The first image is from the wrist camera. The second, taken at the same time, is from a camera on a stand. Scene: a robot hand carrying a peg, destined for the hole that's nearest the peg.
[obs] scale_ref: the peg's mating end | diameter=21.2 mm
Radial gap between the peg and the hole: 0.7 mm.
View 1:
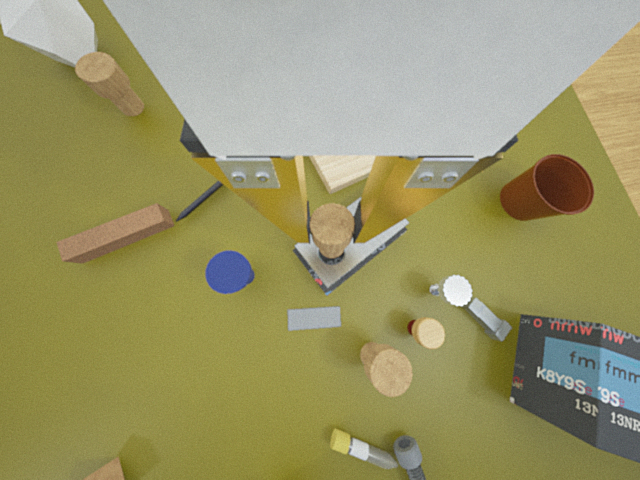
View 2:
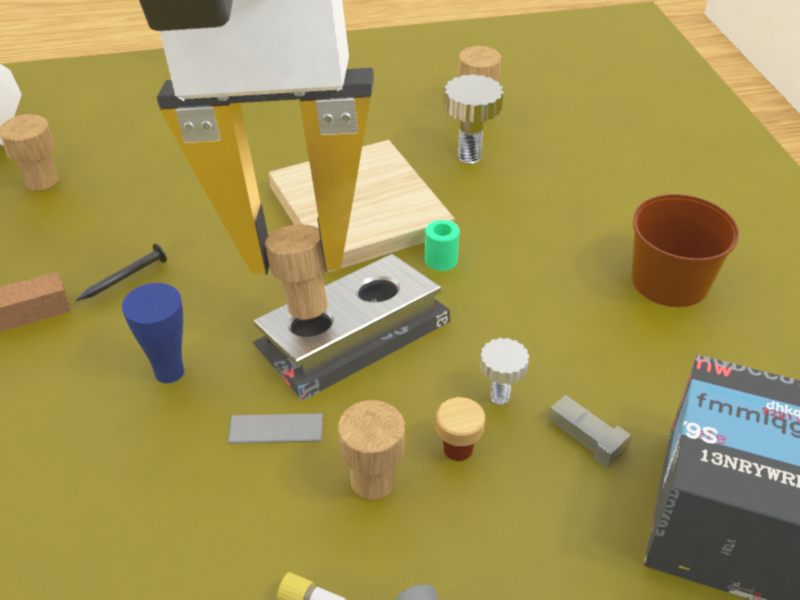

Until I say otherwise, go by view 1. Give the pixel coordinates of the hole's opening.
[331, 250]
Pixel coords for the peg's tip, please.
[331, 246]
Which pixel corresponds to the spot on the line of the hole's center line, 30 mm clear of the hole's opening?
[332, 239]
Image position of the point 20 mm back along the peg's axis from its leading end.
[331, 237]
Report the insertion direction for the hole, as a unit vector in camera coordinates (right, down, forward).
[0.02, 0.33, 0.94]
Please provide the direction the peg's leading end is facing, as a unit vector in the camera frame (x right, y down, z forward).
[0.04, 0.37, 0.93]
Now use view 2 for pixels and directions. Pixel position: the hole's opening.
[310, 322]
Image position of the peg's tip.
[308, 310]
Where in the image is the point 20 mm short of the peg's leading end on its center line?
[302, 278]
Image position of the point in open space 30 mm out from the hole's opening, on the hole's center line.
[301, 276]
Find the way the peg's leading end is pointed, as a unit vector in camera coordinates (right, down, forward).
[0.12, 0.83, 0.55]
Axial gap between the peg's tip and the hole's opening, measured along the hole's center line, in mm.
6.8 mm
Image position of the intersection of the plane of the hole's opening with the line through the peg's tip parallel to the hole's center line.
[310, 320]
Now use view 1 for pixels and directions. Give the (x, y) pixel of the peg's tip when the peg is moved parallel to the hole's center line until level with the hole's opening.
[331, 248]
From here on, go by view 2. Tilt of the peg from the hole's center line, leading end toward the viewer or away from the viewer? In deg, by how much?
3° toward
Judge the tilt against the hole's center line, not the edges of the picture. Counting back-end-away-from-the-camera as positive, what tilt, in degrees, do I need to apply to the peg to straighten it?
-3 degrees
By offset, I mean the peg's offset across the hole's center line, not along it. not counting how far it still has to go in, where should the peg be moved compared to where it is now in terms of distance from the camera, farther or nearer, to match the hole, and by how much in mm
nearer, 1.7 mm
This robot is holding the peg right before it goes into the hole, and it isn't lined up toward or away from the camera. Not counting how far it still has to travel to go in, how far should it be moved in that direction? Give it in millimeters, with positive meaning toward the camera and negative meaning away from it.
+1.7 mm
